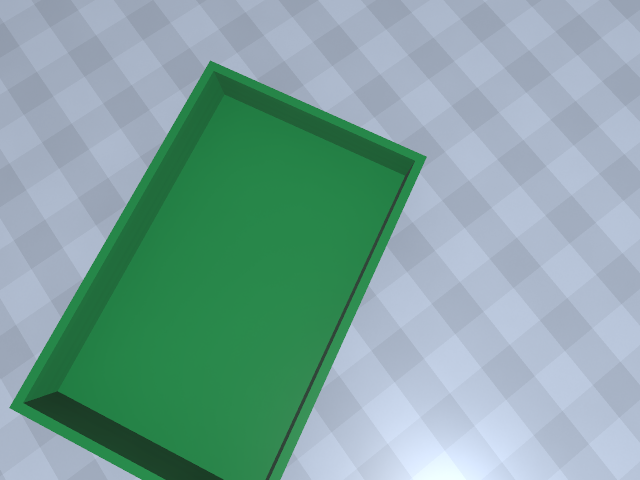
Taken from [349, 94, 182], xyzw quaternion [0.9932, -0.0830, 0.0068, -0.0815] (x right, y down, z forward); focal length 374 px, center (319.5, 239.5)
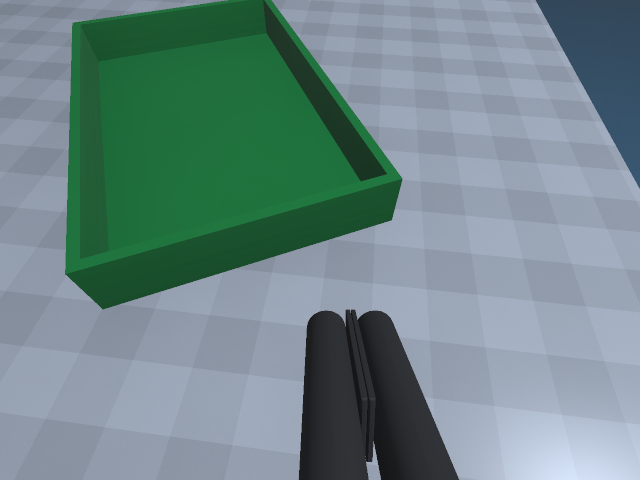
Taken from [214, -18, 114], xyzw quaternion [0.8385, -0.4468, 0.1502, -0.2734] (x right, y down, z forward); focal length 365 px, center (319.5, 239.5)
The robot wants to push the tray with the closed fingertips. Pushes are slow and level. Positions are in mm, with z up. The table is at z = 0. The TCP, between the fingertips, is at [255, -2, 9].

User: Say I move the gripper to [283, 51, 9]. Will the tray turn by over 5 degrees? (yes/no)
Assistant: no
